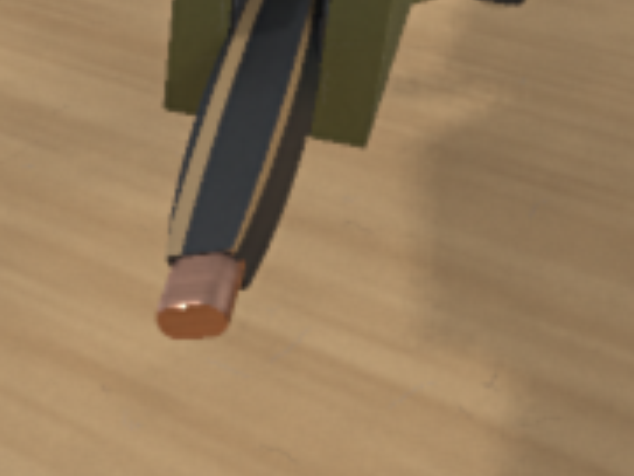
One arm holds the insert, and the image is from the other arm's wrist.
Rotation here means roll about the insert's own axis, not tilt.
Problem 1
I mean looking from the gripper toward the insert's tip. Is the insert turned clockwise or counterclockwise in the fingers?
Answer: clockwise
